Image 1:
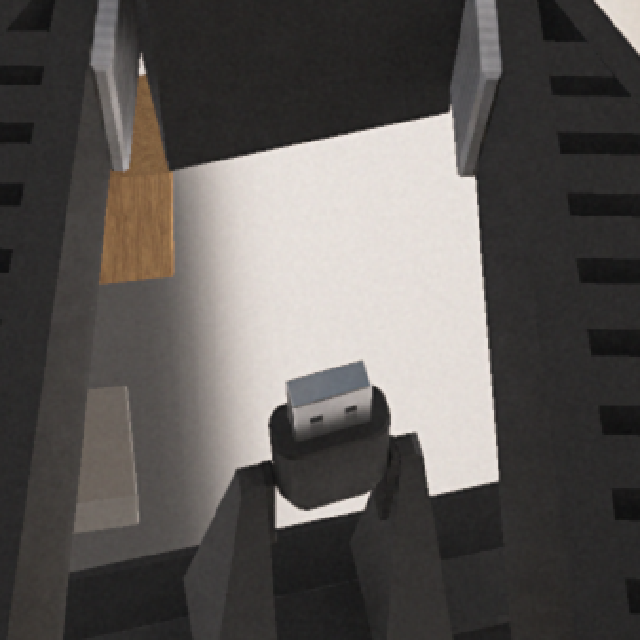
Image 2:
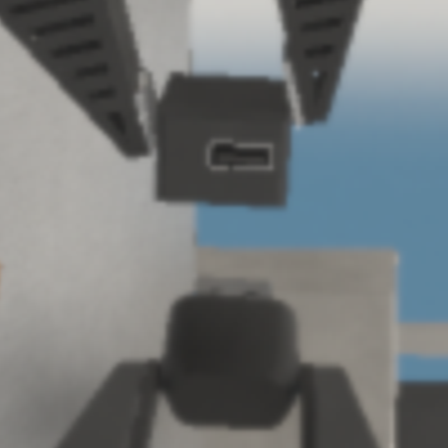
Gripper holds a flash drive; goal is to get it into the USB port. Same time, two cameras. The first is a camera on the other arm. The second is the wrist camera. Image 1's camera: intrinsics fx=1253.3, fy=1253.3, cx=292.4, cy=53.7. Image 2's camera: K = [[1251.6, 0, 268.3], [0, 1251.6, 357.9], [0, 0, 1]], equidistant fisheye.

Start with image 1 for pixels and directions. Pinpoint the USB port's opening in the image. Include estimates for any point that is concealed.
(324, 73)

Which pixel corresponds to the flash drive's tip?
(328, 383)

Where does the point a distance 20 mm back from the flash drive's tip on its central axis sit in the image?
(330, 440)

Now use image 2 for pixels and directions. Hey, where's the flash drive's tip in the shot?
(233, 290)

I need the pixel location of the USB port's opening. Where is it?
(241, 156)

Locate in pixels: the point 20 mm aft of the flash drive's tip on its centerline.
(231, 348)

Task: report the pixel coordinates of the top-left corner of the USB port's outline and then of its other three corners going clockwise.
(211, 143), (272, 146), (270, 169), (210, 165)

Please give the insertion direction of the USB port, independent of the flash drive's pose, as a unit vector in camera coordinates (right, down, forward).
[0.02, -0.46, 0.89]

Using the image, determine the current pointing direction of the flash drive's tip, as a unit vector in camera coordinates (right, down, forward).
[-0.01, -0.45, 0.89]

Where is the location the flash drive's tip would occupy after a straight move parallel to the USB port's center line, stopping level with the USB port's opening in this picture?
(249, 151)

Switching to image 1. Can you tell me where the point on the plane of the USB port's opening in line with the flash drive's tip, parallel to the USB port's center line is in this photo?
(342, 78)

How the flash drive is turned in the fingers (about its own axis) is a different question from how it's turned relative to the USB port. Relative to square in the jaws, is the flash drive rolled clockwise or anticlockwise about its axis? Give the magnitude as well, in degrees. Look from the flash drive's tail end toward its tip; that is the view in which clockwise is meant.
4 degrees clockwise

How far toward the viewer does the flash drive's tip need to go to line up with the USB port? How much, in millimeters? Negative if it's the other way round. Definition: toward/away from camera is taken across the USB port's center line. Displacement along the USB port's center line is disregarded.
-0.5

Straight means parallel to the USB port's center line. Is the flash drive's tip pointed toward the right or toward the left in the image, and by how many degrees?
Toward the left, 2°
